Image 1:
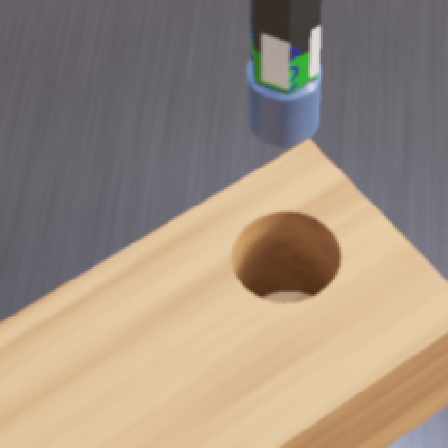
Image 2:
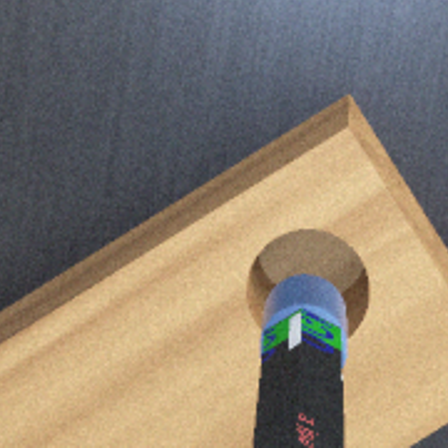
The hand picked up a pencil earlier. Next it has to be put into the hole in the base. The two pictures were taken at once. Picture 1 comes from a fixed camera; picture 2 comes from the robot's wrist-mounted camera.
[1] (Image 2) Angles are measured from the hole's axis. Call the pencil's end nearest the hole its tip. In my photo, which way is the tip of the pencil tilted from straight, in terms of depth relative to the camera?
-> Toward the camera
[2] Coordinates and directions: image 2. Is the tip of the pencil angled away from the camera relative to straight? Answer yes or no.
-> no
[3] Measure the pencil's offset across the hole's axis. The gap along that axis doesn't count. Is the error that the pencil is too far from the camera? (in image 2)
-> No
